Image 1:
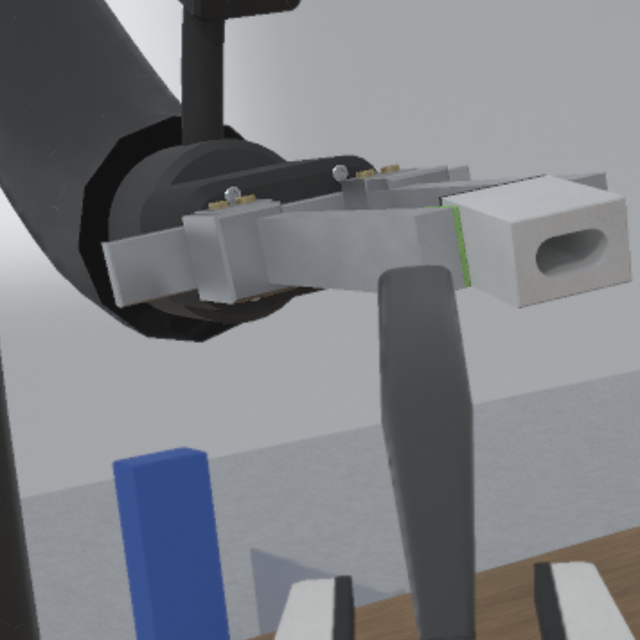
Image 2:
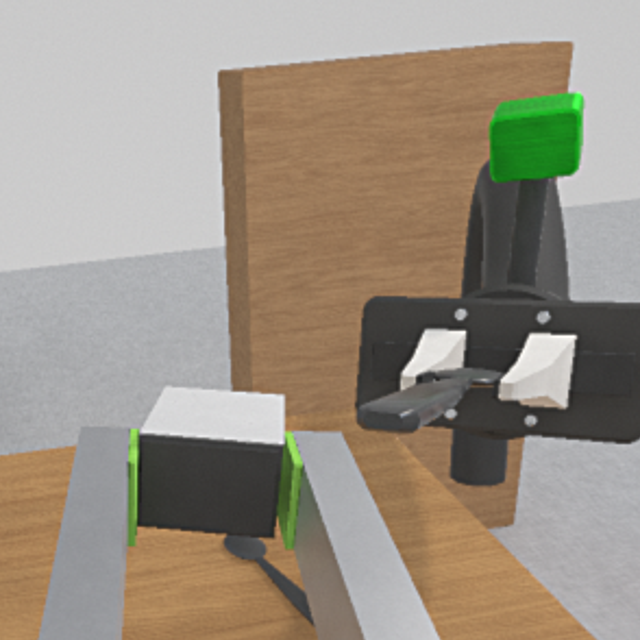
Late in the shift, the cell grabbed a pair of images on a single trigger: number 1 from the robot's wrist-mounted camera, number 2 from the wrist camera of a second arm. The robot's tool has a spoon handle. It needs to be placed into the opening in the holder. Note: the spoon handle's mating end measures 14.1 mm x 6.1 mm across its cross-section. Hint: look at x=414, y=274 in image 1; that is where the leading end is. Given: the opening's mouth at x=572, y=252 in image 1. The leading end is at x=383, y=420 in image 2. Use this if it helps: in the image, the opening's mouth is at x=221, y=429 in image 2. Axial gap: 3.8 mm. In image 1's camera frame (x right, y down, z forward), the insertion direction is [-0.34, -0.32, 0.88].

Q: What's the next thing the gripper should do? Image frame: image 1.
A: Tilt the spoon handle's tail end 16° up in the image and 13° away from the camera, pivoting on its leading end. Twist it 2° counterclockwise, as seen from its tail end. Move the spoon handle 15.8 mm up in the image and 30.9 mm away from the camera. Then slide it straight in.
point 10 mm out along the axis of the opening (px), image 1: x=595, y=261
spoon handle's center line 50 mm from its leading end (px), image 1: x=424, y=385
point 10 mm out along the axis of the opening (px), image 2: x=224, y=417
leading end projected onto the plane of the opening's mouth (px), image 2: x=384, y=425
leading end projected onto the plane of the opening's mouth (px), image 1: x=407, y=271
